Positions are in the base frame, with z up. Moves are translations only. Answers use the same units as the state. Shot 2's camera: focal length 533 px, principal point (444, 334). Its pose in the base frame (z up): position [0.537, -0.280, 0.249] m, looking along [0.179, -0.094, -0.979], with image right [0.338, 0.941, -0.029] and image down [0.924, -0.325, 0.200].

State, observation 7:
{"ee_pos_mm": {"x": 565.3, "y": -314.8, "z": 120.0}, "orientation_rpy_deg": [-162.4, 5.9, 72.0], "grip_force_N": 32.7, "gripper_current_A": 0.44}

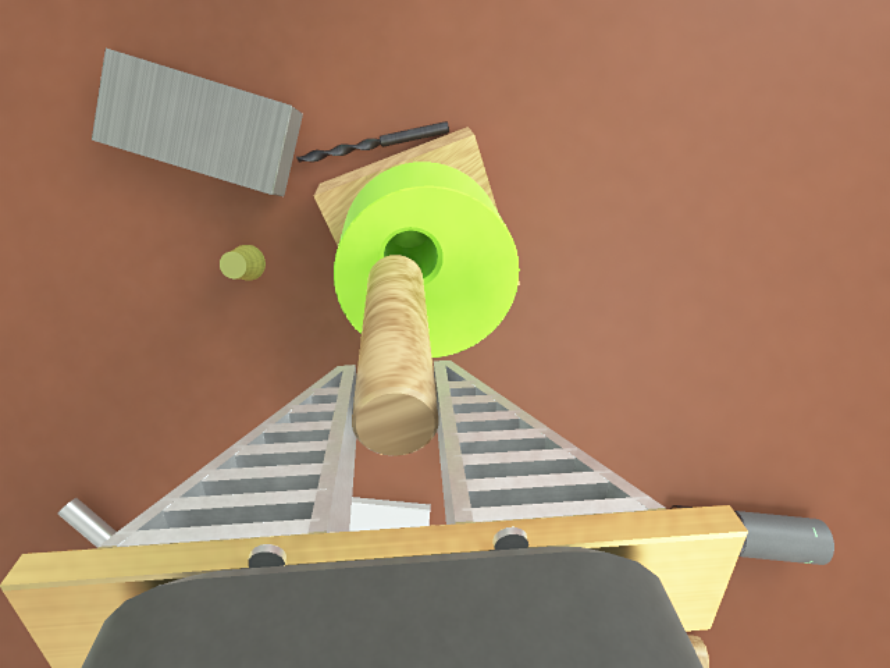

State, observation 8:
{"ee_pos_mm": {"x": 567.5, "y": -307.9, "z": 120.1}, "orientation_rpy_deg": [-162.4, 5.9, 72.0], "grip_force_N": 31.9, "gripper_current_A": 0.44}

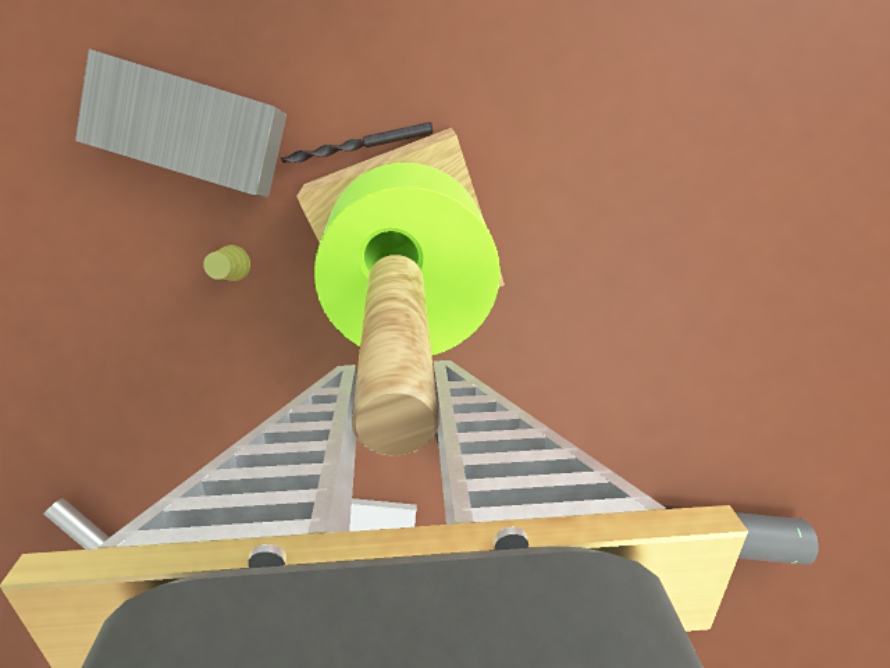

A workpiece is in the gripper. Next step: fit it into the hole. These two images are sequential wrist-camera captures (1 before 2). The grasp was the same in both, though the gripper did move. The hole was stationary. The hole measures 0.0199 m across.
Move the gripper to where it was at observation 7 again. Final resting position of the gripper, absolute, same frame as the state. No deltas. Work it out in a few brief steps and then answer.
Now at {"x": 567.5, "y": -307.9, "z": 120.1}
Move by {"x": -2.2, "y": -6.9, "z": -0.1}
x: 567.5 - 2.2 = 565.3
y: -307.9 - 6.9 = -314.8
z: 120.1 - 0.1 = 120.0
So: {"x": 565.3, "y": -314.8, "z": 120.0}
